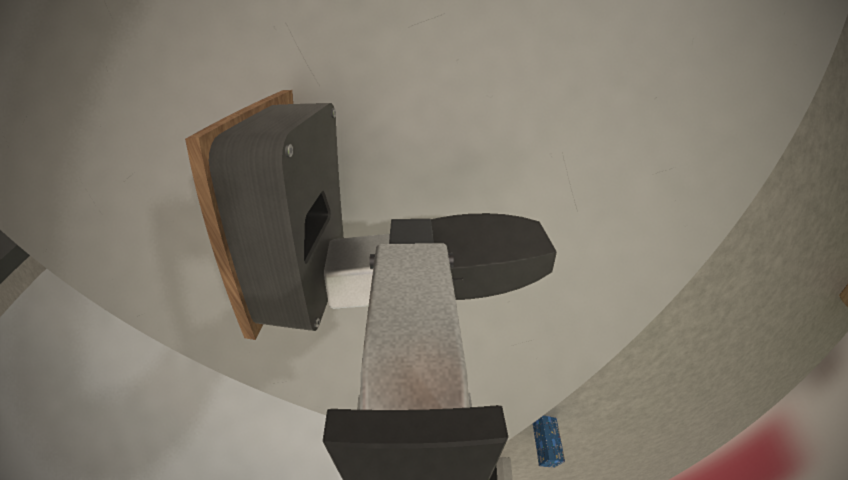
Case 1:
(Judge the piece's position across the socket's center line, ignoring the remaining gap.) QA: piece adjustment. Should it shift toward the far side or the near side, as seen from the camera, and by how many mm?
Near side, 9.4 mm
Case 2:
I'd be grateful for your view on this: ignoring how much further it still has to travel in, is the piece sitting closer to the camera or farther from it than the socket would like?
farther
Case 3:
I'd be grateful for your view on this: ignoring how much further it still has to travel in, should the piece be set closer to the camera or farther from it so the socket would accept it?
closer
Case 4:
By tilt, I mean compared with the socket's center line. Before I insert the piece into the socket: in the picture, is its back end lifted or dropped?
Lifted
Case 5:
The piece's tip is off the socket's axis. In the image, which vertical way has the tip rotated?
Down
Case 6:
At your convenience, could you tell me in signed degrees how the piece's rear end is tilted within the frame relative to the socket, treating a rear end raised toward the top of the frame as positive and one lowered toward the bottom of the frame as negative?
+9°
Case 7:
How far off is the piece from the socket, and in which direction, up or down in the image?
19.7 mm down
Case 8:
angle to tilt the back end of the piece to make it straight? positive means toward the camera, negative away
+2°
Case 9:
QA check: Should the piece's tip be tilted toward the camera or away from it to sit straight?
The tip should be tilted 2° away from the camera.
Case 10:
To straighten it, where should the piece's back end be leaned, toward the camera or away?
It should be leaned toward the camera.
